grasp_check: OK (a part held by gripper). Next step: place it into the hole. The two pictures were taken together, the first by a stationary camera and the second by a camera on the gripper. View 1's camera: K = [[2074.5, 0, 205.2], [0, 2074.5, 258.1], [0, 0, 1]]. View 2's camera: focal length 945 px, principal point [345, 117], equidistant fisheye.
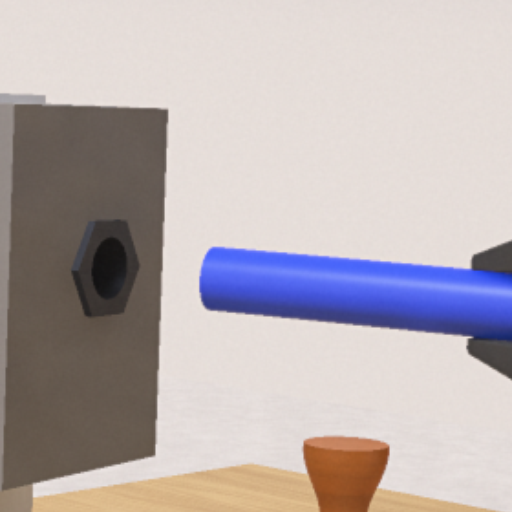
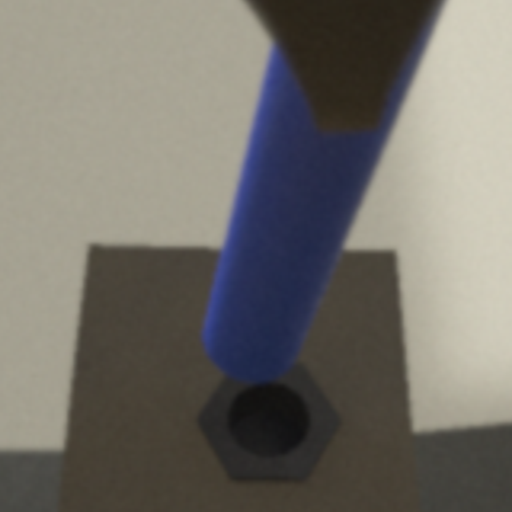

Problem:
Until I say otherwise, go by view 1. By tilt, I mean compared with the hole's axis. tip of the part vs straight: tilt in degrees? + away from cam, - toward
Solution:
-8°
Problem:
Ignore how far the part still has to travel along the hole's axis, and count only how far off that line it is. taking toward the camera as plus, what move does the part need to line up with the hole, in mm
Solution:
-3 mm
